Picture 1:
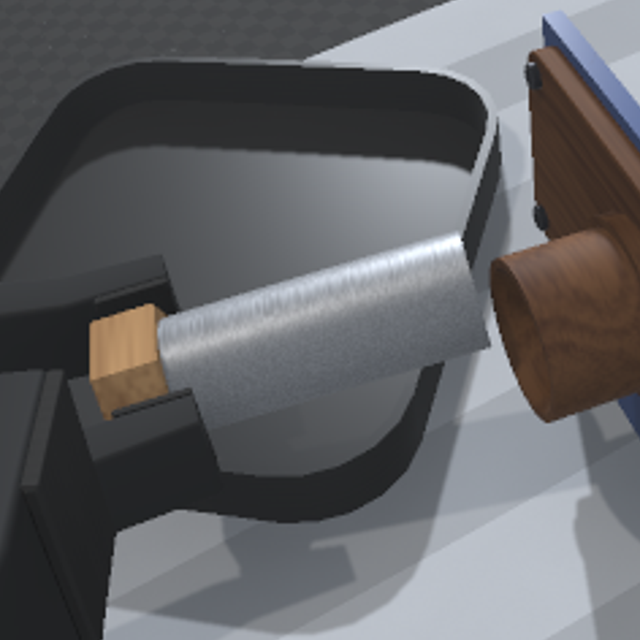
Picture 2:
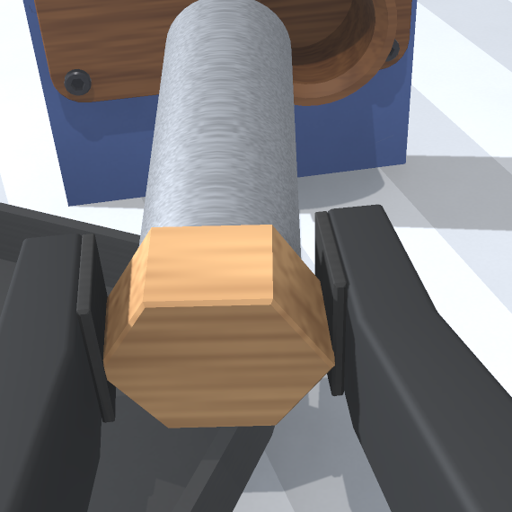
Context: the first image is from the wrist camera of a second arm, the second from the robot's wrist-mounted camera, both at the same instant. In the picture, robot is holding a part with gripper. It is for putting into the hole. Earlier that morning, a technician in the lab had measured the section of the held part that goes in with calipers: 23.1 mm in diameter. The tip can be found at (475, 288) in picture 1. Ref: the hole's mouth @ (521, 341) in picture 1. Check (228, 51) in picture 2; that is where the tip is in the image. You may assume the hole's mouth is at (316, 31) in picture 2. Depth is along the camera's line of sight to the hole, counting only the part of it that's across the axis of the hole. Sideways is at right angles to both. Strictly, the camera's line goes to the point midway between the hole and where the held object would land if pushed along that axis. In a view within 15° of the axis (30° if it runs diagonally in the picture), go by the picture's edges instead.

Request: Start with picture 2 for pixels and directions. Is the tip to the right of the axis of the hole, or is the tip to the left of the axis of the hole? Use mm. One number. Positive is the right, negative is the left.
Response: -16.5

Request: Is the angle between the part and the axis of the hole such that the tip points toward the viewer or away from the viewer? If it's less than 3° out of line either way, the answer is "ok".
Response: toward

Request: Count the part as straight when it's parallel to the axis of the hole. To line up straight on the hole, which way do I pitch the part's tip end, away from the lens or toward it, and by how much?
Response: Away from the lens, 4°

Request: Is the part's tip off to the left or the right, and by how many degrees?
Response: The right, 11°

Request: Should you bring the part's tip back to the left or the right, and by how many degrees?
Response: The left, 11°
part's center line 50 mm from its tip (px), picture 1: (224, 362)
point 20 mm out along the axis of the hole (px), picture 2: (341, 80)
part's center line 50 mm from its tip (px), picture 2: (220, 244)
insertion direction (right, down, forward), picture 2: [-0.18, -0.61, 0.77]
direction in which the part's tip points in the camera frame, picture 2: [-0.02, -0.72, 0.70]
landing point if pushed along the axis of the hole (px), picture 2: (226, 45)
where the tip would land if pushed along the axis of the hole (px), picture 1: (487, 284)

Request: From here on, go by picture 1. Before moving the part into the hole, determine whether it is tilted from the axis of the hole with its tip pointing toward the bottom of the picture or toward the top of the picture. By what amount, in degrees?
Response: down, 2°

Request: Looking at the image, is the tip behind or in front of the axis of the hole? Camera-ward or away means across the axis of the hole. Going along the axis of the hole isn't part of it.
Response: behind

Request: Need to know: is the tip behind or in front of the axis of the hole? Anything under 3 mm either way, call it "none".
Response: behind
